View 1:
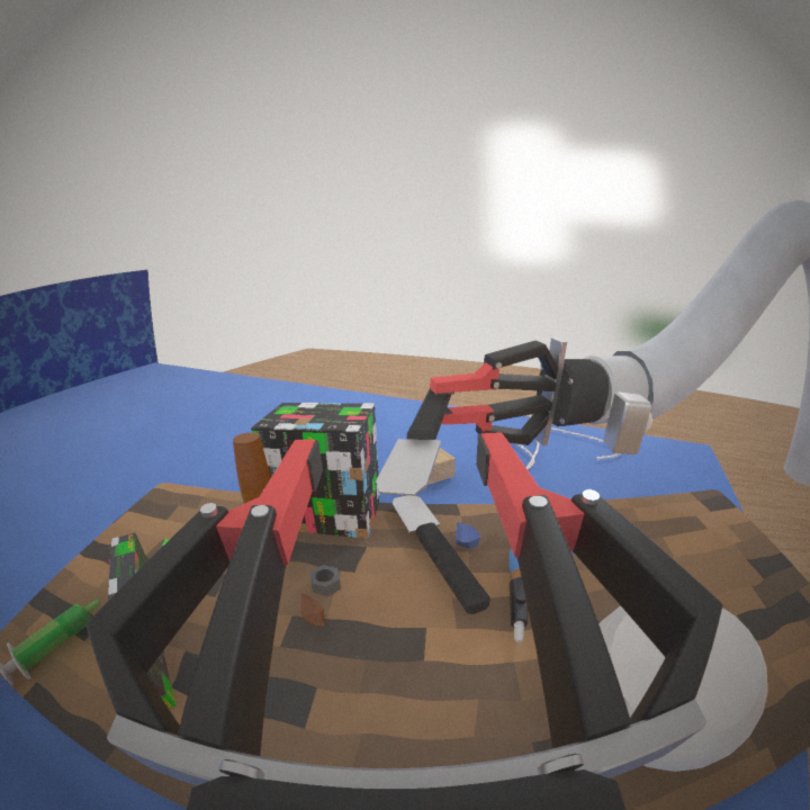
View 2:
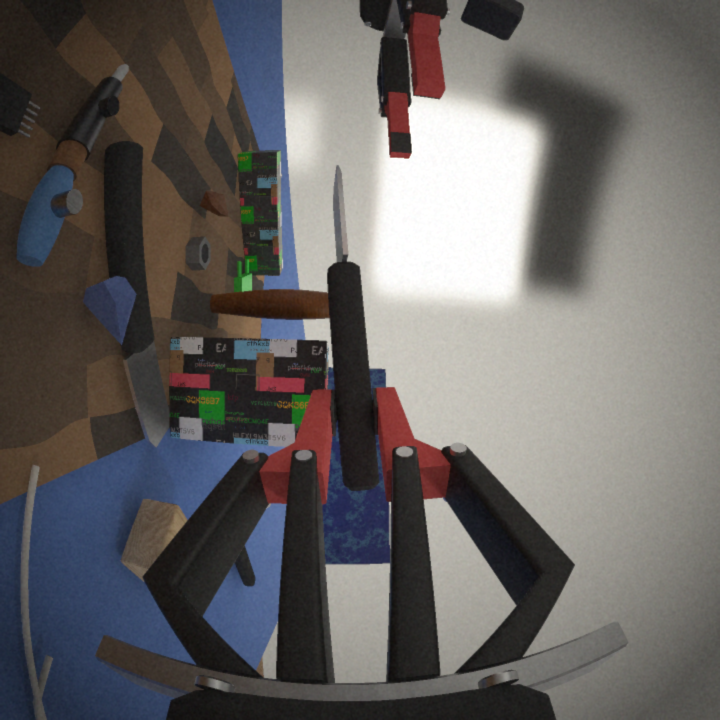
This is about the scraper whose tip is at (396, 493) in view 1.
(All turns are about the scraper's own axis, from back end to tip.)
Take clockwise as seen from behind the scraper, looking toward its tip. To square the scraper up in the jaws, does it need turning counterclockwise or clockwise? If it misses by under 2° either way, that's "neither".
counterclockwise

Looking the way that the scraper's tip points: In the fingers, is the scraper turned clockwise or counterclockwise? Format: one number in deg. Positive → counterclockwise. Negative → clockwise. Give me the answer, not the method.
-8

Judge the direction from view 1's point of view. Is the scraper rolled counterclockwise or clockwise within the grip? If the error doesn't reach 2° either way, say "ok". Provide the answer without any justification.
counterclockwise
